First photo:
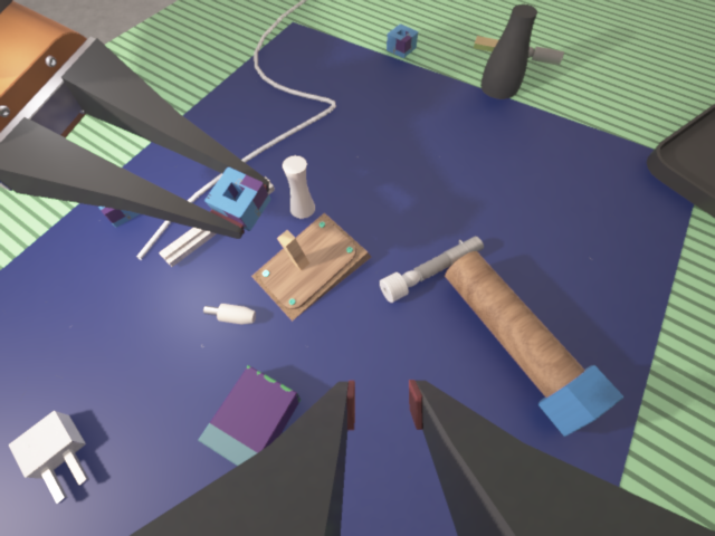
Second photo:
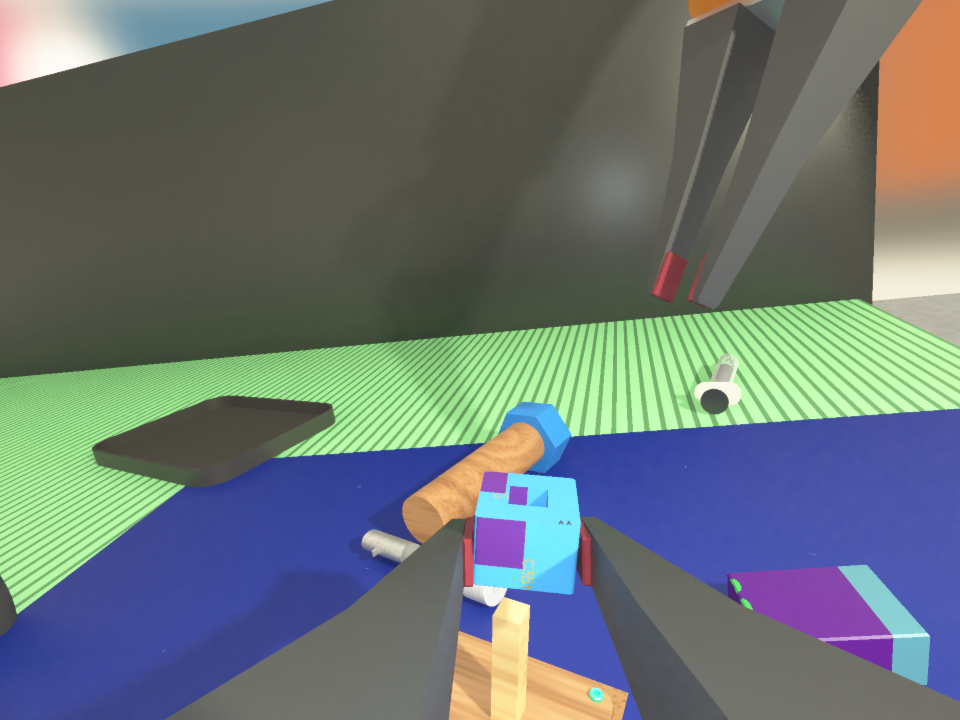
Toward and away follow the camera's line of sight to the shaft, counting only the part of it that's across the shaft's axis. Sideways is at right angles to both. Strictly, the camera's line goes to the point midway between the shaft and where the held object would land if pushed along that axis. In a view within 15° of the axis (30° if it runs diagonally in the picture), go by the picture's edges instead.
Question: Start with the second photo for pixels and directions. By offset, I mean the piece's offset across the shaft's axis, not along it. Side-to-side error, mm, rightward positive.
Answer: 2.6 mm
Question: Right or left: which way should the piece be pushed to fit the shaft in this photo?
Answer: It should be pushed to the left.
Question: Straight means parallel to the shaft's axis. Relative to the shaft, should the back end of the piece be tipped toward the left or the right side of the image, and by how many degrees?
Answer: Toward the left side, 1.7 degrees
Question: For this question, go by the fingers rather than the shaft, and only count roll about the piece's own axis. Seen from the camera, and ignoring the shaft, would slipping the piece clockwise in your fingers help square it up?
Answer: No
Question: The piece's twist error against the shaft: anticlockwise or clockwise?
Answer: The twist error is anticlockwise.
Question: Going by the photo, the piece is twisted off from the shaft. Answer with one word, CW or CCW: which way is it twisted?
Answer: CCW
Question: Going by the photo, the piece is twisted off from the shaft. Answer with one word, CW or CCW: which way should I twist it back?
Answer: CW
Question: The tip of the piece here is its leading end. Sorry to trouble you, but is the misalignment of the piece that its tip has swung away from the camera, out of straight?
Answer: No
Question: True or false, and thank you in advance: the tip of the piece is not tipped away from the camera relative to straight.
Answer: True
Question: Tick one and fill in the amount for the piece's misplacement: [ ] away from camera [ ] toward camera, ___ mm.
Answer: Toward camera, 15.6 mm
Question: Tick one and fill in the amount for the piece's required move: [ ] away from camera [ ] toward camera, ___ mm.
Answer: Away from camera, 15.6 mm
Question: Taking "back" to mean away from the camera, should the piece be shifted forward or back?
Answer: back
